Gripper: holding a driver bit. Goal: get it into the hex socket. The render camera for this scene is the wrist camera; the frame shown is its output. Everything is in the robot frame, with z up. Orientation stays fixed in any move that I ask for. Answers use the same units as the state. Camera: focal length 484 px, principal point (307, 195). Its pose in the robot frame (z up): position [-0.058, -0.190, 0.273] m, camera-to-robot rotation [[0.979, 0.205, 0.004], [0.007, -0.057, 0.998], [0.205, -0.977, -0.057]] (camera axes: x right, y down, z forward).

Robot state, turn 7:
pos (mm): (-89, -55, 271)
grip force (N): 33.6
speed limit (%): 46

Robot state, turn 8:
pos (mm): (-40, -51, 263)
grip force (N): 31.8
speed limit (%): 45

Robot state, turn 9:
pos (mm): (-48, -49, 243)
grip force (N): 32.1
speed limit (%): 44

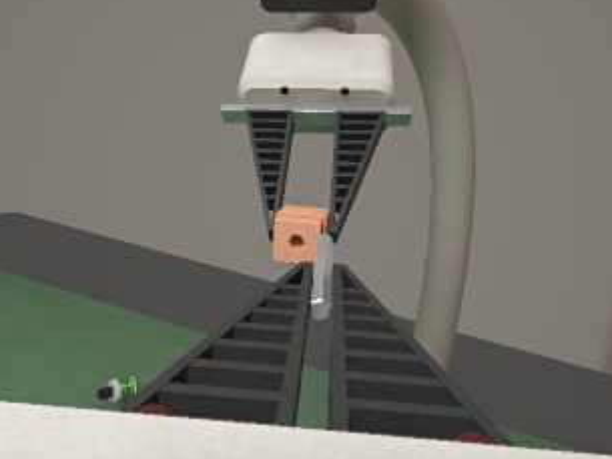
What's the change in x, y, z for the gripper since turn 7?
(41, 6, -28)
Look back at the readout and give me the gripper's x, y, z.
(-48, -49, 243)
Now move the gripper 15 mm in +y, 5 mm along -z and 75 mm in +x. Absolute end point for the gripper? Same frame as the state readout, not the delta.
(27, -34, 238)
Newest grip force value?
32.1 N
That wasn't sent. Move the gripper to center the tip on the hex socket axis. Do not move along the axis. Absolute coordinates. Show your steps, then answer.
Now at (-48, -49, 243)
Move by (-13, 3, -12)
x: -48 - 13 = -61
y: -49 + 3 = -46
z: 243 - 12 = 231
Answer: (-61, -46, 231)
